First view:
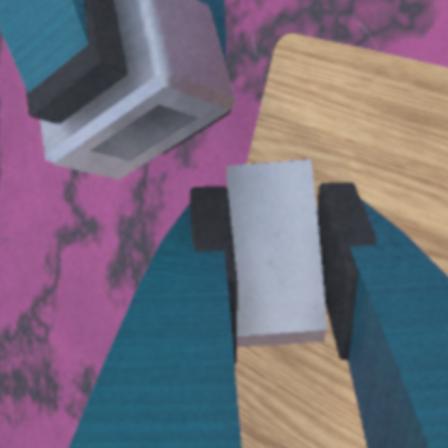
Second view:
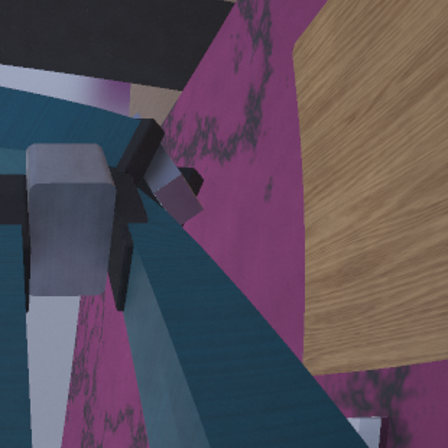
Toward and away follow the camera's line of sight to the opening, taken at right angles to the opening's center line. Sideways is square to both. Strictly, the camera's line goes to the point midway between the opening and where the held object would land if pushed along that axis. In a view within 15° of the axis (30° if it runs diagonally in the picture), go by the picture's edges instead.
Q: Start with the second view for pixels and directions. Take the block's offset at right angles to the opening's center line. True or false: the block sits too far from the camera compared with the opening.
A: True
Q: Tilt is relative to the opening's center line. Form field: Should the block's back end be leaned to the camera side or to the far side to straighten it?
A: The back end should be leaned 9° to the far side.
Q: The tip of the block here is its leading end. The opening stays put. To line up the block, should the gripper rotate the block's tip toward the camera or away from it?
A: Rotate the tip 9° toward the camera.
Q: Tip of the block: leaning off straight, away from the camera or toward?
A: Away
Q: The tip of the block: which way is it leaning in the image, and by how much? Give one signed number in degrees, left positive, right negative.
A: -6°
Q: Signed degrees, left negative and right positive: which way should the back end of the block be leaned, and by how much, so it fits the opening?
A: +6°
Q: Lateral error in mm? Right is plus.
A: 30.2 mm
